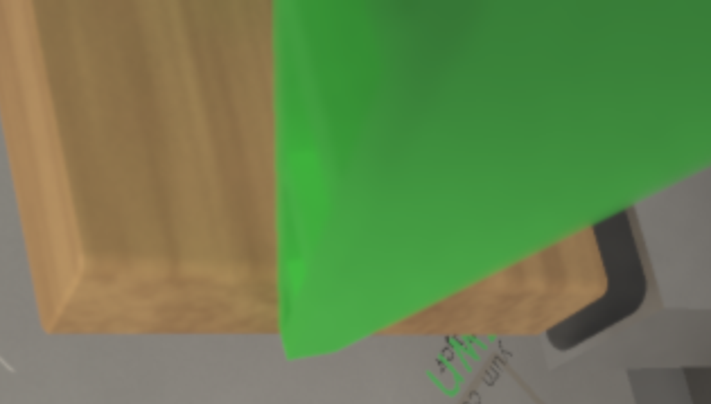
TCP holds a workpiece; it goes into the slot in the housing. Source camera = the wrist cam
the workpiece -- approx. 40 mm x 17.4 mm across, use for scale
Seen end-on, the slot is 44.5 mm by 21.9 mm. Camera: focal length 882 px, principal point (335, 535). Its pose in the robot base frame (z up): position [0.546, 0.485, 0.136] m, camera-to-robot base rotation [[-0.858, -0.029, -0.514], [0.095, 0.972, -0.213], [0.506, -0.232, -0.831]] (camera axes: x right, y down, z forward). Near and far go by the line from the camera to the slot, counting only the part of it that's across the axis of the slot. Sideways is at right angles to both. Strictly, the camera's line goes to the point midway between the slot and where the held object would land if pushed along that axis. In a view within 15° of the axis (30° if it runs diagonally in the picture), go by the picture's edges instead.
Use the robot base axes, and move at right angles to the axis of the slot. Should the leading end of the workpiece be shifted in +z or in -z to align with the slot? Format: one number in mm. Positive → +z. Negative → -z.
-2.0
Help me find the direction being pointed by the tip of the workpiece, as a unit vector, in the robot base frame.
[-0.99, -0.15, 0.00]
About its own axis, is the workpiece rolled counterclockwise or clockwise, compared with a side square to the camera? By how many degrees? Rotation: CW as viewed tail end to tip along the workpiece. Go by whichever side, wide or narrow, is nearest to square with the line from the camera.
Counterclockwise, 35°
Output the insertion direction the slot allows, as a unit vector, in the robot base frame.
[-0.99, -0.15, 0.00]
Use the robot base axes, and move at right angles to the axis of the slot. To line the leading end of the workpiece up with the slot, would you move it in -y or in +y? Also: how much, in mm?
-y, 0.4 mm
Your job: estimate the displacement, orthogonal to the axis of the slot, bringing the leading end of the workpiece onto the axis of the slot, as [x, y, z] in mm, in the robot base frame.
[0.1, -0.4, -2.0]
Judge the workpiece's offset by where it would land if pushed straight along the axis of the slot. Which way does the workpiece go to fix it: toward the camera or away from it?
Away from the camera, 1.9 mm.
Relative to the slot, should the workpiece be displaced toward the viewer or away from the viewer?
Away from the viewer
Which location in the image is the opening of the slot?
(565, 210)
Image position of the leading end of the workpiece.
(538, 201)
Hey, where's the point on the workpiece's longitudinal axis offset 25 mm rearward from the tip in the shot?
(418, 187)
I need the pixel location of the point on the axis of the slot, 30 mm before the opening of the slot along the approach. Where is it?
(428, 194)
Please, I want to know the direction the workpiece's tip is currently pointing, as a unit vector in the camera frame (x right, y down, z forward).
[0.83, -0.12, 0.54]
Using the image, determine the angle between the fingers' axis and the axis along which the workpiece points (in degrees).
67°
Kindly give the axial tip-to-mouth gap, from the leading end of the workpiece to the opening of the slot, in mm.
8.6 mm
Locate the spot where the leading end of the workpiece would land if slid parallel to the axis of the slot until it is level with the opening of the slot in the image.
(574, 206)
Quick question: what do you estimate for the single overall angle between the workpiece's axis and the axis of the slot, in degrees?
0°
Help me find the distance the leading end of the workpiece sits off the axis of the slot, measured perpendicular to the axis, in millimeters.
2.1 mm
